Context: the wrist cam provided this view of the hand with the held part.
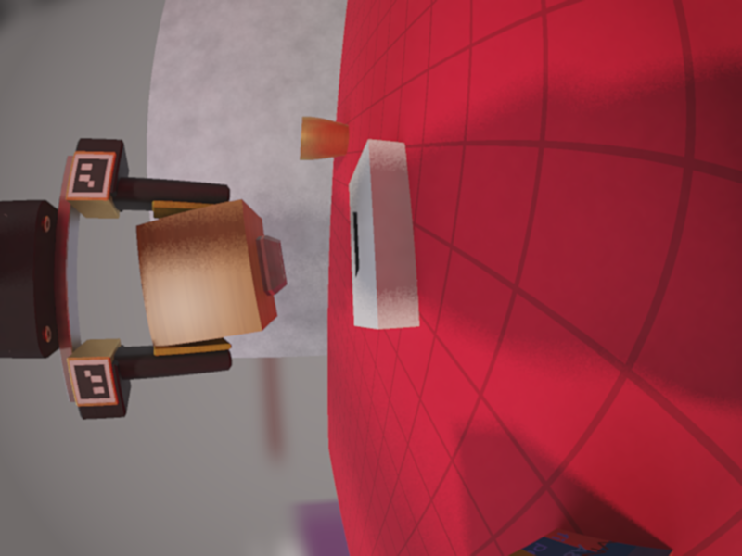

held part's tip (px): (283, 261)
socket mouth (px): (356, 242)
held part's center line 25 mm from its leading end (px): (224, 272)
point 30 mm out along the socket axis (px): (278, 242)
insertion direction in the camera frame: [0.97, -0.02, 0.23]
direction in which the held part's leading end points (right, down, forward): [0.97, -0.17, 0.15]
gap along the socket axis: 28.4 mm
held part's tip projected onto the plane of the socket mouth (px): (353, 261)
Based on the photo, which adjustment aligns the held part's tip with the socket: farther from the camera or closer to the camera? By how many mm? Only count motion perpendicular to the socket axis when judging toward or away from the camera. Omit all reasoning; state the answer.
6.4 mm closer
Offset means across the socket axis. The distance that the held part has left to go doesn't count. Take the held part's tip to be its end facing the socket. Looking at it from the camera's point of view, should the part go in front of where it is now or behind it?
front
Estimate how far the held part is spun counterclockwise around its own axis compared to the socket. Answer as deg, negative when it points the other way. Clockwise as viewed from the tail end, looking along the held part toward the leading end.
-7.4
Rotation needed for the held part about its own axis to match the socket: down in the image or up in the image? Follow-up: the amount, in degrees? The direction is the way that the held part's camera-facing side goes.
7.4° up
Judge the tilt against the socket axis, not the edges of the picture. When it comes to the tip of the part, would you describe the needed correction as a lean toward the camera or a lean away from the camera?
Away
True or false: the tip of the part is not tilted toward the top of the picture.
False
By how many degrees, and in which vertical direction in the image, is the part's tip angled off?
9.2° up
